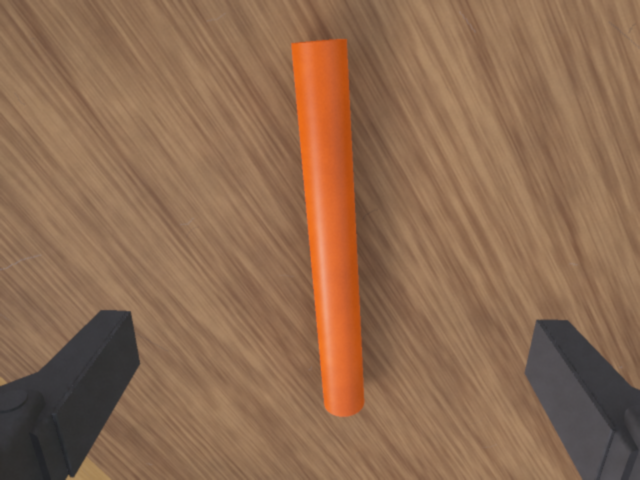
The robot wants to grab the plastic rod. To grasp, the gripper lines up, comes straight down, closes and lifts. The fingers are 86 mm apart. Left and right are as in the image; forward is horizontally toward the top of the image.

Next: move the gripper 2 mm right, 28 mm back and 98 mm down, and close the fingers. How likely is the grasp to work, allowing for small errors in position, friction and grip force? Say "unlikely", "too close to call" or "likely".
unlikely
